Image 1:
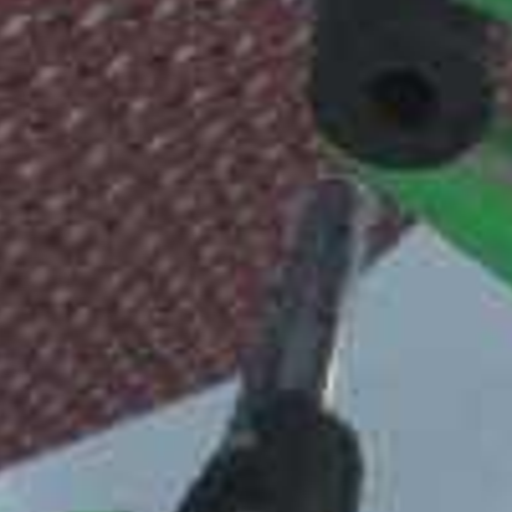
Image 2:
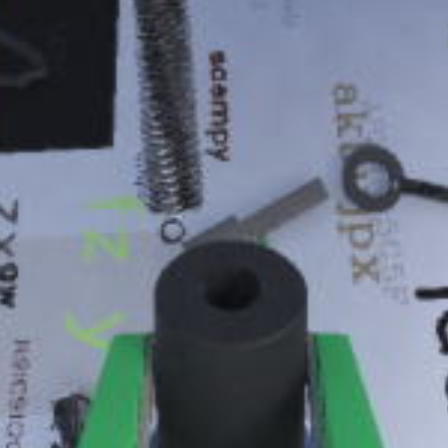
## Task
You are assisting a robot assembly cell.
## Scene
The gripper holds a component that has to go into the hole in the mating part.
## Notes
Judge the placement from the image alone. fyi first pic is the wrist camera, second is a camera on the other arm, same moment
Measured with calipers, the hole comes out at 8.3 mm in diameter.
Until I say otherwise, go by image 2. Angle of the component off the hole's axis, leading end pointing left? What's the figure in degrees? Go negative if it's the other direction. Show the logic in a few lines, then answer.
Leading end at (176, 204)
20 mm back along its center line: (164, 58)
If it were straight, that would be at (174, 66)
The difference has a component of 10.4 px left
At about 7.58 px/mm, that's 10.4 / 7.58 = 1.4 mm
Its rear end leans asin(1.4 / 20) = 4° that way, so its leading end points right
Answer: -4
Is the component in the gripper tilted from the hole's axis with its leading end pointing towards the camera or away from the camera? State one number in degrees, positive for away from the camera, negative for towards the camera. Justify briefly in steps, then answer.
If it were straight, the component would be seen about 56° from end-on
It's seen about 65° from end-on
Its rear end leans 65 - 56 = 9° away from the camera, so its leading end points towards the camera
Answer: -9
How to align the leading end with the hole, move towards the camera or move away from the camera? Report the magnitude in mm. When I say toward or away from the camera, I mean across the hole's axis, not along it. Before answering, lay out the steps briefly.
Image 2: leading end at (176, 204), hole at (230, 287)
Image 1: leading end at (340, 201), hole at (400, 100)
Let g be the gap along the axis, d the offset away from image 2's camera, and s the offset to the right in image 2
s ≈ -7.3 mm
In image 2 it looks 9.9 mm out along the axis: 0.78 g + 0.62 d + 0.02 s = 9.9
In image 1 it looks 10.5 mm out along the axis: 0.63 g - 0.43 d - 0.65 s = 10.5
Solving: g = 10.9 mm, d = 2.5 mm
Answer: towards, 2.5 mm
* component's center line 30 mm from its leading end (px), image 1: (271, 438)
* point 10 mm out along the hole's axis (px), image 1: (400, 164)
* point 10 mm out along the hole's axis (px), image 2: (230, 220)
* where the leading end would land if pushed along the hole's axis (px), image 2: (177, 276)
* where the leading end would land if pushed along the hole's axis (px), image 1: (344, 132)
